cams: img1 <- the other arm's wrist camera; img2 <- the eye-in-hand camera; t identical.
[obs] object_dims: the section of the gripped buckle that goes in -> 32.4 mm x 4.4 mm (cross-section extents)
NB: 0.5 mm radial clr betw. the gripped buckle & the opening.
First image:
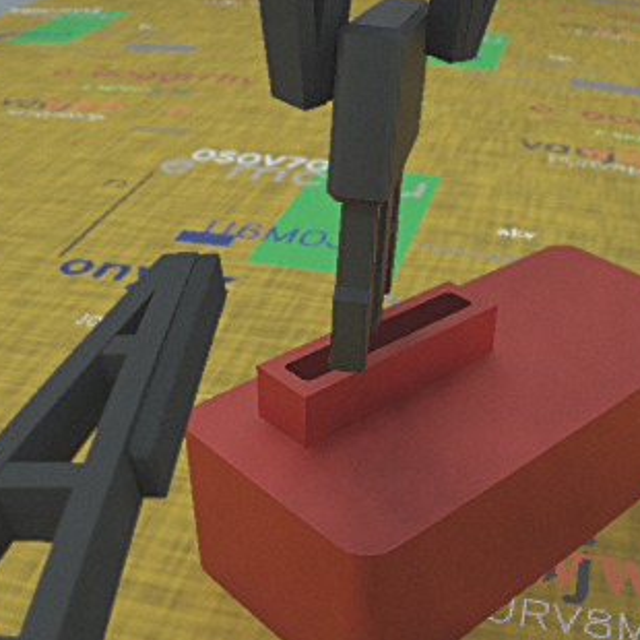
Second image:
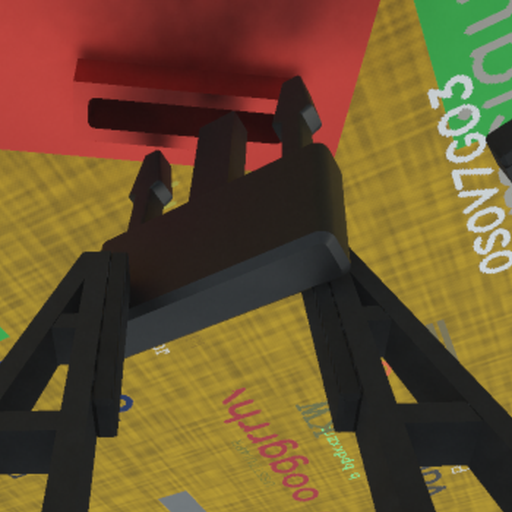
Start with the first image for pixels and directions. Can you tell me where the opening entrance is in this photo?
(383, 332)
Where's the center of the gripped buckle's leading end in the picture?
(363, 324)
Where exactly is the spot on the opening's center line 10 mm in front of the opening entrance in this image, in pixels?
(386, 271)
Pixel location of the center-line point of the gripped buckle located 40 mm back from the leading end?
(389, 34)
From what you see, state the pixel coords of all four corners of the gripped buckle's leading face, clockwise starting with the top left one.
(363, 283), (392, 287), (363, 374), (328, 369)
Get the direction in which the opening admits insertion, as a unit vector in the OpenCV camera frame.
[-0.06, 0.83, 0.55]
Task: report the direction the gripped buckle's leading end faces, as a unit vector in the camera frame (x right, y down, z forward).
[-0.11, 0.88, 0.47]
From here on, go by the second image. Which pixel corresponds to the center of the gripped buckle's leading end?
(223, 128)
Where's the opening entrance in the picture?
(187, 121)
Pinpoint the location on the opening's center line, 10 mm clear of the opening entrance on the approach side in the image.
(188, 152)
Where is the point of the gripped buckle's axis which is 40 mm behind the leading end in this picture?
(205, 292)
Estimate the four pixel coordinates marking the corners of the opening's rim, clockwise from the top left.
(88, 97), (289, 115), (282, 144), (87, 127)
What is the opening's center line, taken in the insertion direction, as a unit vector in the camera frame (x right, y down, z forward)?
[0.00, -0.72, 0.69]
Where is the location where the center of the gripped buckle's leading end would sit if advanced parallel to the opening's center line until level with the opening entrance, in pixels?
(222, 115)
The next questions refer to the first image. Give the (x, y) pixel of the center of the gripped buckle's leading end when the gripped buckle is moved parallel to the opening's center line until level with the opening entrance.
(362, 350)
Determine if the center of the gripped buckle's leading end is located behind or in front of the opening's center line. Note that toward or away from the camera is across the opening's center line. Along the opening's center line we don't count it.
in front
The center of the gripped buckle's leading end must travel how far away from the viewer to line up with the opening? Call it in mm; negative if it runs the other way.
5
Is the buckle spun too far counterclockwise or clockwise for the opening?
Counterclockwise
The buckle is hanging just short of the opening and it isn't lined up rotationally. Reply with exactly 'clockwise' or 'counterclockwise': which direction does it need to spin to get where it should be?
clockwise
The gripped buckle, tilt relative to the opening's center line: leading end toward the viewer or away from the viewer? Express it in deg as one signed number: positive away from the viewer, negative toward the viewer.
-5
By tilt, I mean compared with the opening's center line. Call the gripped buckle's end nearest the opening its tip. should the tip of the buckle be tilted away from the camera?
yes
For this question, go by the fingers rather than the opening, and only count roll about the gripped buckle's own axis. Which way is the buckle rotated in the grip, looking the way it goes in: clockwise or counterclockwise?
counterclockwise
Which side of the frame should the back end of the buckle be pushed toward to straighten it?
Left
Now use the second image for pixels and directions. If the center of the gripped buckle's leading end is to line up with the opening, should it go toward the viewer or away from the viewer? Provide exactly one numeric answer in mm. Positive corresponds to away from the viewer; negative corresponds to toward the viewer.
1
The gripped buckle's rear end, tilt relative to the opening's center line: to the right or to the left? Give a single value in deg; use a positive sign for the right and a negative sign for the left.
-6
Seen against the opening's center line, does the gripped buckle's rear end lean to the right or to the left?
left
